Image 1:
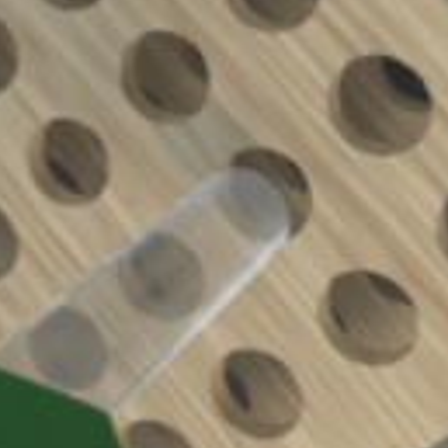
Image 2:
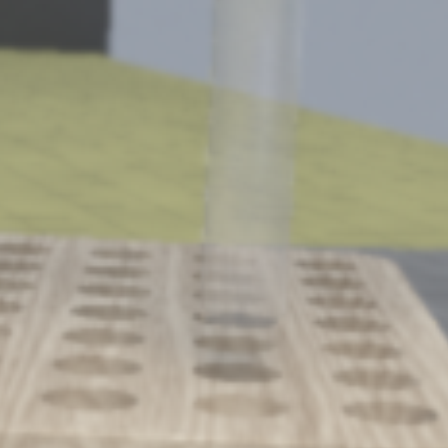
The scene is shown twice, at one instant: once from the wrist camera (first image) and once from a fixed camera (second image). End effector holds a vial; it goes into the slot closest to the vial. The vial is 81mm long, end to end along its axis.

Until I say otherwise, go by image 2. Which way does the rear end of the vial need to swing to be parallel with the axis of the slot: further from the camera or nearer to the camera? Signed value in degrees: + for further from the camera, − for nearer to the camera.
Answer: 0
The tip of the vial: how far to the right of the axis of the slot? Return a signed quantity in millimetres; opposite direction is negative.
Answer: 0.2
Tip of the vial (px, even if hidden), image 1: (245, 212)
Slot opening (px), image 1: (263, 195)
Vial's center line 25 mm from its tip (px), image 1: (163, 285)
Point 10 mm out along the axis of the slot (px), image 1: (235, 221)
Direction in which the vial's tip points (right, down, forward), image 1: [0.52, -0.19, 0.83]
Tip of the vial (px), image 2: (241, 320)
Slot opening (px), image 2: (237, 372)
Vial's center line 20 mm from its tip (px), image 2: (250, 169)
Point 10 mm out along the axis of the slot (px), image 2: (241, 298)
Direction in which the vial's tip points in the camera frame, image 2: [-0.07, 0.97, 0.25]
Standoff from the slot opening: 7.1 mm
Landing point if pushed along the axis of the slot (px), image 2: (239, 372)
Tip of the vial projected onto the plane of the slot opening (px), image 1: (264, 194)
